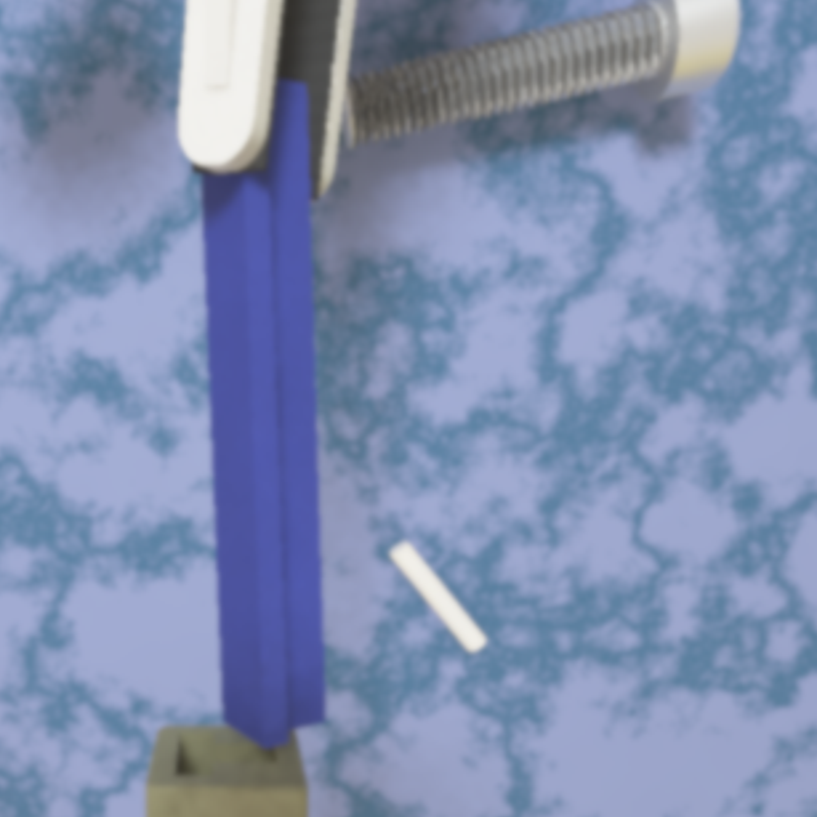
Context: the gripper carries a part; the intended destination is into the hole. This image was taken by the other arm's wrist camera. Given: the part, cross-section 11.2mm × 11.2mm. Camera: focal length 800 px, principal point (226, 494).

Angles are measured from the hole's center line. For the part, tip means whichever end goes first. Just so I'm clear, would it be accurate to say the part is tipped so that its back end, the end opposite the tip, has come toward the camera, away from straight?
No

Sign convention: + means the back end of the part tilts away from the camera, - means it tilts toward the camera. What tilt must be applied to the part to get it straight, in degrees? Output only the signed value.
-2

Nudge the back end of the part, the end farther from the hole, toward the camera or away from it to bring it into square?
Toward the camera

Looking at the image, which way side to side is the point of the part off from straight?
Right

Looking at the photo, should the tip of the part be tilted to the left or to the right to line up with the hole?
To the left.

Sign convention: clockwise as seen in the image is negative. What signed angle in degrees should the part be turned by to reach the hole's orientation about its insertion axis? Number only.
-27

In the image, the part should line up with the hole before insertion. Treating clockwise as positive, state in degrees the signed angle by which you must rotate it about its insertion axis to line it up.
+27°

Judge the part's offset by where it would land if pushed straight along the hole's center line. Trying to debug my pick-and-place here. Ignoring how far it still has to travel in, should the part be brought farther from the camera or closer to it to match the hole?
Closer

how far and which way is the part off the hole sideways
6.8 mm right
